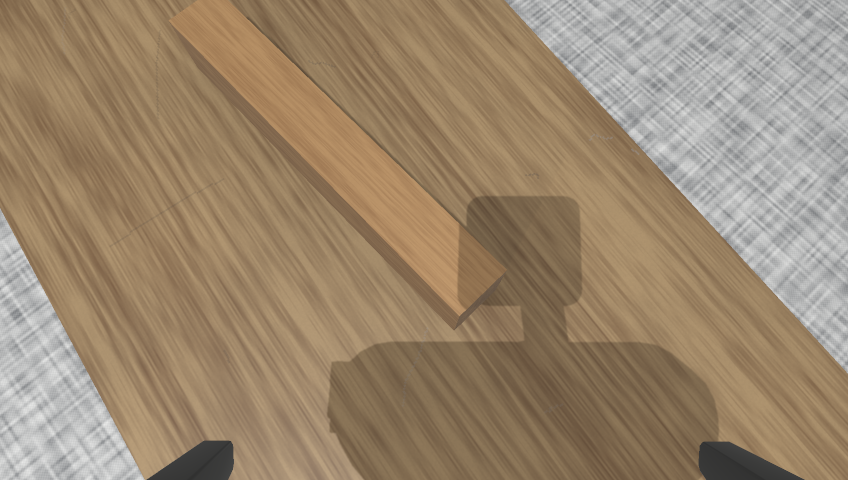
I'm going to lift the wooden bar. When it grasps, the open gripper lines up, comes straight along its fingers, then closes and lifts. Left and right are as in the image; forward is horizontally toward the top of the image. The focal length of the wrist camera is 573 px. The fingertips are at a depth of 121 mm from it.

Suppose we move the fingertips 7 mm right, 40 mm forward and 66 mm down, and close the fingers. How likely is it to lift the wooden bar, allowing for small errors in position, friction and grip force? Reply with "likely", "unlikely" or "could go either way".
unlikely
